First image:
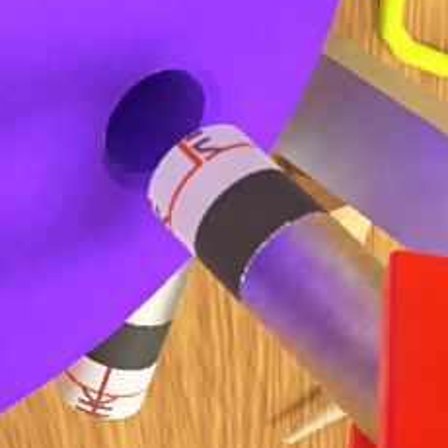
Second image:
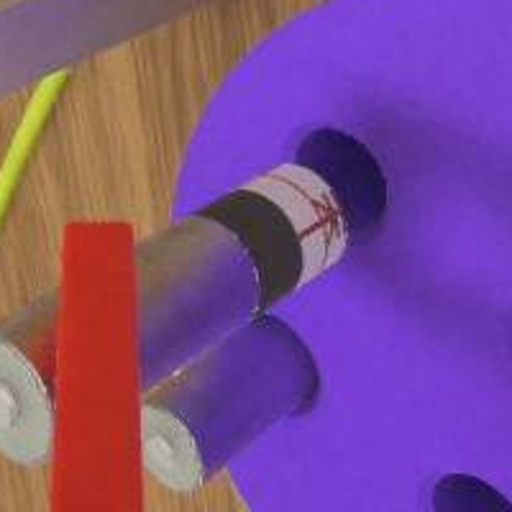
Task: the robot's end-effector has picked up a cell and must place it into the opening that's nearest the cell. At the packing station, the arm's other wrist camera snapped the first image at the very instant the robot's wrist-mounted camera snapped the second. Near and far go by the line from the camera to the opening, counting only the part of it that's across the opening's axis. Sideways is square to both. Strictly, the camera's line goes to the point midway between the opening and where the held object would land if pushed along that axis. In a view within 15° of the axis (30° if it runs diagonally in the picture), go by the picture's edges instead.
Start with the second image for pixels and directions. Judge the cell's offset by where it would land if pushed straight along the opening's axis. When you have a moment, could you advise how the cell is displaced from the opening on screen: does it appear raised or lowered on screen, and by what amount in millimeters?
Lowered, 1.4 mm
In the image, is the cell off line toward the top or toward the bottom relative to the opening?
Toward the bottom
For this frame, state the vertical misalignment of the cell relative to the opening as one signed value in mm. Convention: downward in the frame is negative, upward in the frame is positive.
-1.4 mm
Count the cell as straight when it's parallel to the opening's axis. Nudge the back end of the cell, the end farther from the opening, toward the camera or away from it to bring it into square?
Away from it
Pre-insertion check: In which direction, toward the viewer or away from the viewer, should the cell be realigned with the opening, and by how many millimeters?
Away from the viewer, 2.0 mm
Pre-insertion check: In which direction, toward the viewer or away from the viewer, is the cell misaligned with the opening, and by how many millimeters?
Toward the viewer, 2.0 mm
